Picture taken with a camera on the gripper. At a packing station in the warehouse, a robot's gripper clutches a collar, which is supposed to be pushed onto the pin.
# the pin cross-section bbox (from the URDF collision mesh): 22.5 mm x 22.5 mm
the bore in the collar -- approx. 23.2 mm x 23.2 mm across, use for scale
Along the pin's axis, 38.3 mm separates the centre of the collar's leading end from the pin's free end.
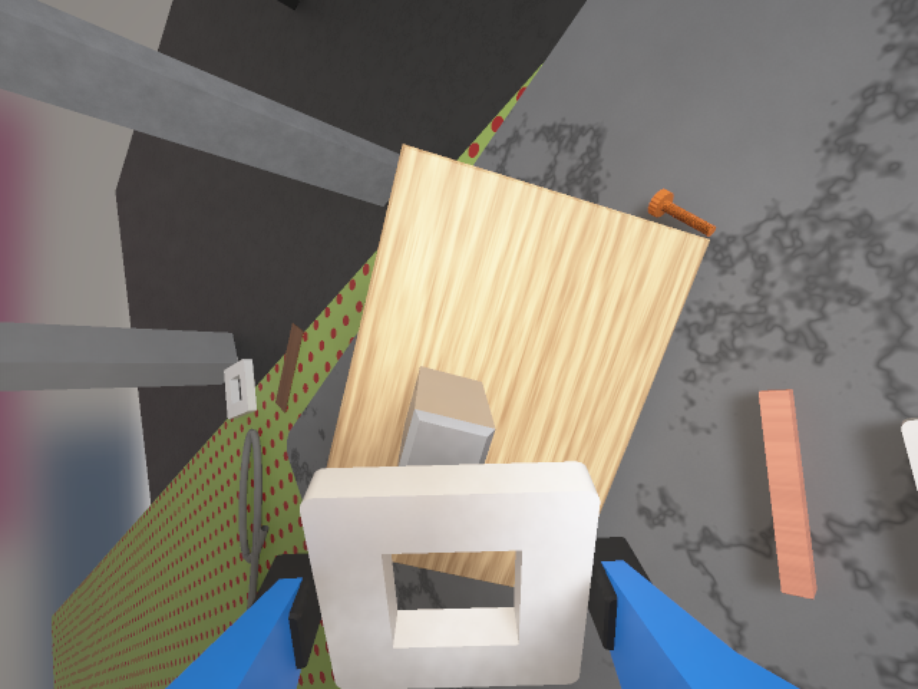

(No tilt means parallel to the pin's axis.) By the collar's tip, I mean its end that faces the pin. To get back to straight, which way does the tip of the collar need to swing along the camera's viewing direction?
Away from the camera
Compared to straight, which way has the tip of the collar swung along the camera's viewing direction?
Toward the camera
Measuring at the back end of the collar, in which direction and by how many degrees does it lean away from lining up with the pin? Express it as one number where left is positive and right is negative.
+2°
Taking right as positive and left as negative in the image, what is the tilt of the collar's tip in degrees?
2°
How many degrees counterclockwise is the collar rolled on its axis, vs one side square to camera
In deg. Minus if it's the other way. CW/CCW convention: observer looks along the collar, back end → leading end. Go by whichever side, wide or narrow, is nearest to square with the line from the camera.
2
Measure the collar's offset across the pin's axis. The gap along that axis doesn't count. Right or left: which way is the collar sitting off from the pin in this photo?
right
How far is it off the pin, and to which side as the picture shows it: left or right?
1.3 mm to the right
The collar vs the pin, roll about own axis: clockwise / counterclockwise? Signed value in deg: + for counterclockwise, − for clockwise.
18
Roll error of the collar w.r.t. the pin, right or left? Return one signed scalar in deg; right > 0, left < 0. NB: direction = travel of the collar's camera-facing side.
-18
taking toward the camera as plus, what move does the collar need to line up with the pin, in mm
+2.1 mm
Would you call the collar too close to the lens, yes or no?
No
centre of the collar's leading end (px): [454, 565]
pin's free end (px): [444, 459]
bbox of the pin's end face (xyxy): [402, 420, 487, 497]
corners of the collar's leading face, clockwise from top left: [311, 467], [588, 460], [569, 645], [345, 651]
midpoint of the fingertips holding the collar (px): [453, 568]
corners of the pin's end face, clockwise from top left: [419, 420], [487, 437], [467, 497], [402, 481]
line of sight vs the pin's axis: 28 degrees
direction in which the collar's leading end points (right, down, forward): [-0.01, -0.40, 0.92]
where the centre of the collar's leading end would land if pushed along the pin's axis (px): [449, 466]
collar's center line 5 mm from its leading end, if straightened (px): [454, 585]
